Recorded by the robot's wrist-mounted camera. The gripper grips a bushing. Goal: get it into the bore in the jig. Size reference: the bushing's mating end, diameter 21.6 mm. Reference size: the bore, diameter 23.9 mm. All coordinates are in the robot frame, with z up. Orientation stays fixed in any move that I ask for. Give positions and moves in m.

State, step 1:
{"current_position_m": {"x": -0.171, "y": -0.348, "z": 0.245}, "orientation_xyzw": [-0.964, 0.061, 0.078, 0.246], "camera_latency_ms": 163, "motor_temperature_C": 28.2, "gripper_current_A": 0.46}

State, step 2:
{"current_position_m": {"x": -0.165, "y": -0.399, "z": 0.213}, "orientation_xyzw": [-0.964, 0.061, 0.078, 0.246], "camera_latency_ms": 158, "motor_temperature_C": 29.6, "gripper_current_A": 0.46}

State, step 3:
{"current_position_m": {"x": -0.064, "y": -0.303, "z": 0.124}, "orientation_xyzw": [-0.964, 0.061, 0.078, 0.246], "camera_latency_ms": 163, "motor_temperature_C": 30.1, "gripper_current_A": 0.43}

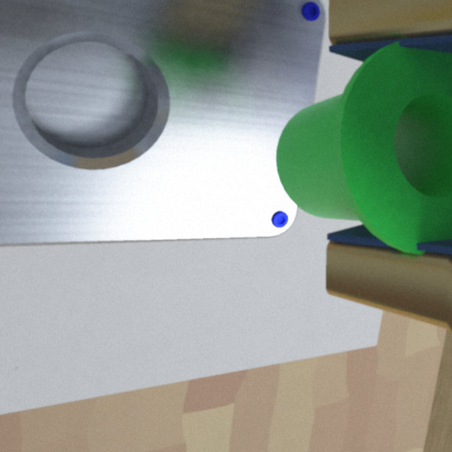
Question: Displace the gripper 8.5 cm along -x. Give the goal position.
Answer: {"x": -0.149, "y": -0.303, "z": 0.124}
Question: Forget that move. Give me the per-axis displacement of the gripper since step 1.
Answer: {"x": 0.107, "y": 0.045, "z": -0.121}
